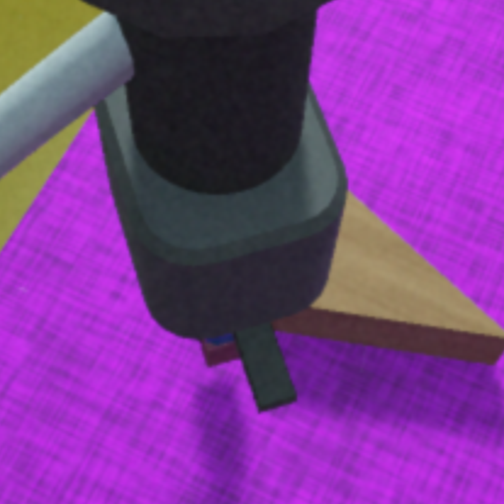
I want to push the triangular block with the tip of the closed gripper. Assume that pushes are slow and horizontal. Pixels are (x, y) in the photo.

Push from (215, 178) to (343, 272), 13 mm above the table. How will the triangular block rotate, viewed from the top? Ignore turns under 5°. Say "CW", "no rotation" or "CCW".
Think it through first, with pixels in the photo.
In the photo, it goes mostly right.
The center of mass is at (361, 284).
The push's line passes through the center of mass.
Pushing right, through the center of mass, slides it with almost no turn.
Answer: no rotation
